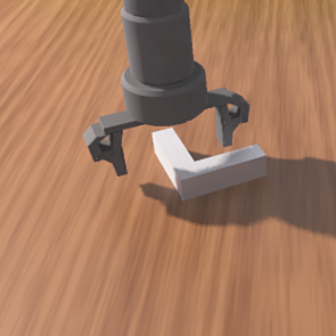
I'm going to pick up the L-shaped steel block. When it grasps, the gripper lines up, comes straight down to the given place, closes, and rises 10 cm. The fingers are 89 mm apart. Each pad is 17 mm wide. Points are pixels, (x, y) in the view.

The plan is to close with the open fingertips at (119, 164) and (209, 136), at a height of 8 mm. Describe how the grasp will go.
It's held firmly, and lifts cleanly.
